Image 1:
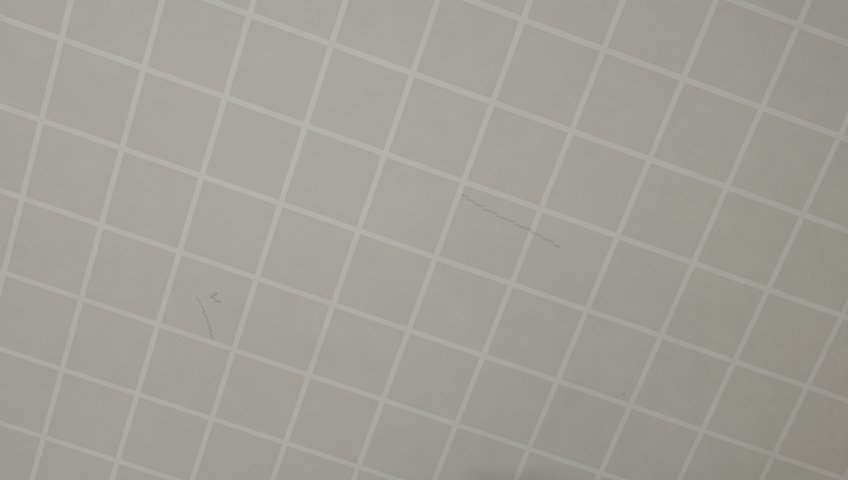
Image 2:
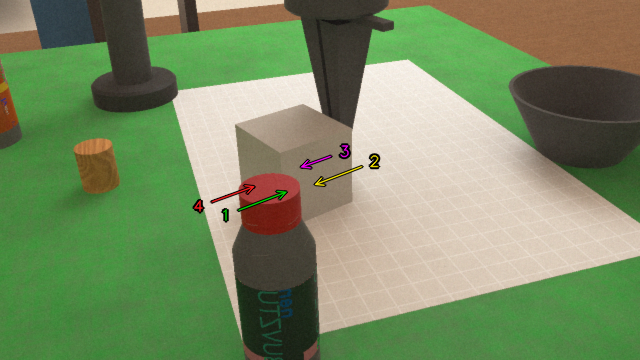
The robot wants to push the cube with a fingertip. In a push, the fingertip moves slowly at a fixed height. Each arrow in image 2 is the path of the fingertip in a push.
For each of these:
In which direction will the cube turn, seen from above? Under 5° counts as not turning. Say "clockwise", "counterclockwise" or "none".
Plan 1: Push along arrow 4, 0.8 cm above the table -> clockwise
